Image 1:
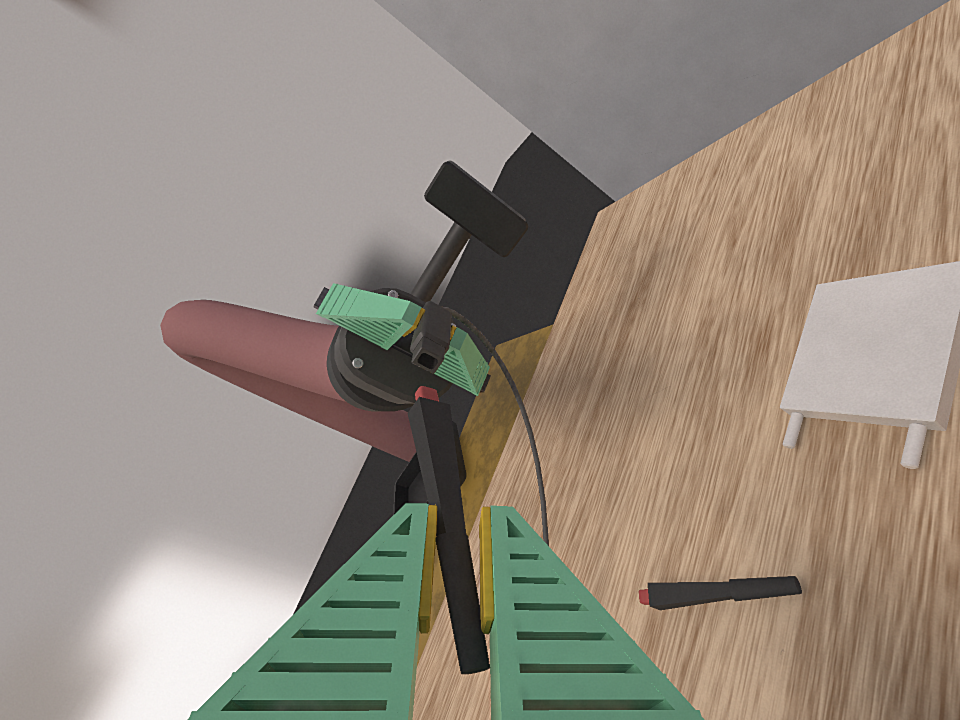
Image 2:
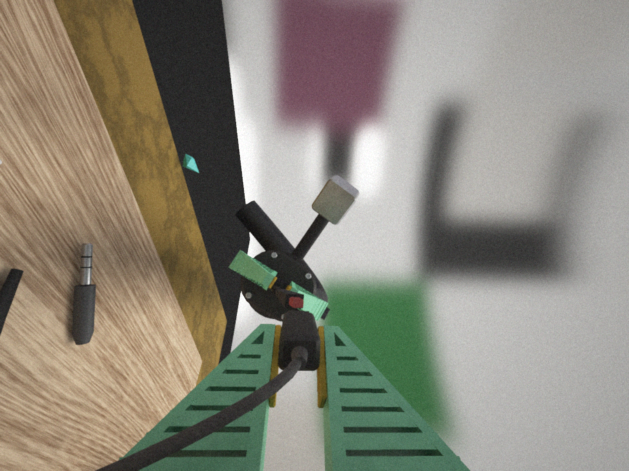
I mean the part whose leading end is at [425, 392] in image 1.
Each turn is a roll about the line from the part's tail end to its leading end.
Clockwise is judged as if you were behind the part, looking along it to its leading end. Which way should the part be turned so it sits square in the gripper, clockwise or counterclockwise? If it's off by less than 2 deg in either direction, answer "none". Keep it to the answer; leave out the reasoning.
Counterclockwise
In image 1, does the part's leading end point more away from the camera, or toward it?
Away
